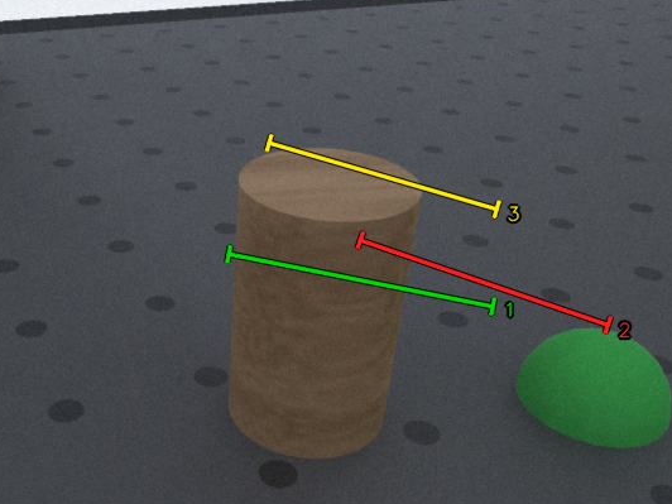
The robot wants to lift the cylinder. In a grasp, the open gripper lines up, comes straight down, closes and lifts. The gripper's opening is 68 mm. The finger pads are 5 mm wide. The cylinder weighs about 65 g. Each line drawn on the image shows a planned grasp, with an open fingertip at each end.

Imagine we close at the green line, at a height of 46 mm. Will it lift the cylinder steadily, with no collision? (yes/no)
yes
